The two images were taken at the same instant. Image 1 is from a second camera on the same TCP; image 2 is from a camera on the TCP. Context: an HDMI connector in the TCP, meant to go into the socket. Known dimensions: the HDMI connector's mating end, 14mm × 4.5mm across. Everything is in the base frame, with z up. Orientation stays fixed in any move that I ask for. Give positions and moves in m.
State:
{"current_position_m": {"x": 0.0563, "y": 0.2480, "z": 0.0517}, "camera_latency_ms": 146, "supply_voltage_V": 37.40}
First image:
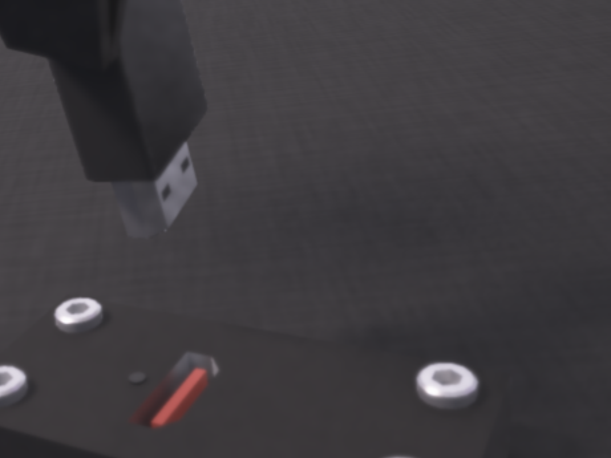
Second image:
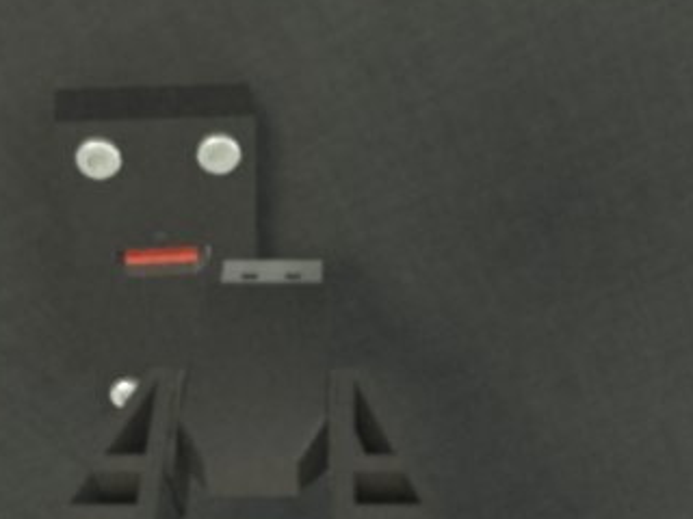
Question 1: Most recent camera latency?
146 ms
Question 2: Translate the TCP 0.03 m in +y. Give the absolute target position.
{"x": 0.0563, "y": 0.2780, "z": 0.0517}
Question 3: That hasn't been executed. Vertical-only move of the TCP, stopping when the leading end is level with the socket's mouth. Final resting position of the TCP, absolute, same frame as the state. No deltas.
{"x": 0.0563, "y": 0.2480, "z": 0.0368}
